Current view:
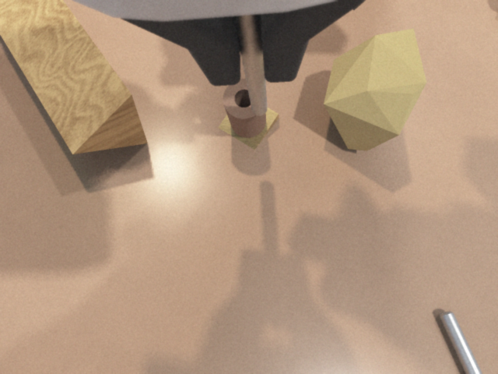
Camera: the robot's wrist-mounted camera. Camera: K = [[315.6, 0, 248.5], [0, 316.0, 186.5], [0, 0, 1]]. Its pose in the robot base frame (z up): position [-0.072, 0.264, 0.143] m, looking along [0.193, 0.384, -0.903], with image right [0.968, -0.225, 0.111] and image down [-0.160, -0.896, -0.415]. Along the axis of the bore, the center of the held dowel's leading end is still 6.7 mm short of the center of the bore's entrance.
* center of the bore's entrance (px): (244, 98)
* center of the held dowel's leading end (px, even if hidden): (259, 108)
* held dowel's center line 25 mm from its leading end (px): (256, 82)
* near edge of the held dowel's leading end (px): (260, 114)
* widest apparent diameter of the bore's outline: 19 px
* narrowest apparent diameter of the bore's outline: 18 px
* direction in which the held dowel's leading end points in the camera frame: [0.08, 0.13, 0.99]
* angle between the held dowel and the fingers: 0°
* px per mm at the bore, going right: 2.2
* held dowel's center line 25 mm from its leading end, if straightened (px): (257, 80)
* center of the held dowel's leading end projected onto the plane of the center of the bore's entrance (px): (260, 114)
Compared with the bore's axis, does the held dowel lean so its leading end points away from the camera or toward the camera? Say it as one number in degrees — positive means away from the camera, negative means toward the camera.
1
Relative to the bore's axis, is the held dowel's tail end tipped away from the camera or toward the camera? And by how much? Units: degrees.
toward, 1°
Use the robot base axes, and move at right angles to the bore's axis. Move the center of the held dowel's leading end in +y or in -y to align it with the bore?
+y
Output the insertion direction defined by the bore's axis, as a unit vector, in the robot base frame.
[0.23, 0.22, -0.95]
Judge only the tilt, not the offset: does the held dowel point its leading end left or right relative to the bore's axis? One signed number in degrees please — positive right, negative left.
1
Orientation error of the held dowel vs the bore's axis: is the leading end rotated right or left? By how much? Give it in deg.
right, 1°
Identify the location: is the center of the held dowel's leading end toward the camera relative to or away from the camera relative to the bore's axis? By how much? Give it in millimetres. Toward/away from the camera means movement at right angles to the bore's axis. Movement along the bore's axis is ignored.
toward, 8.9 mm
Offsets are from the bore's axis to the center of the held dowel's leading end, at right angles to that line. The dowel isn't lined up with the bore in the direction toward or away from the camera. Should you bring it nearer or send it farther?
Farther
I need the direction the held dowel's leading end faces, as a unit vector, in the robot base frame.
[0.25, 0.24, -0.94]
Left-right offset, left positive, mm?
-6.2 mm
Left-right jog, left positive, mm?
6.2 mm
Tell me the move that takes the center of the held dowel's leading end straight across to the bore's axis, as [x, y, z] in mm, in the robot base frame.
[-5.4, 9.3, 0.9]
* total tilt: 2°
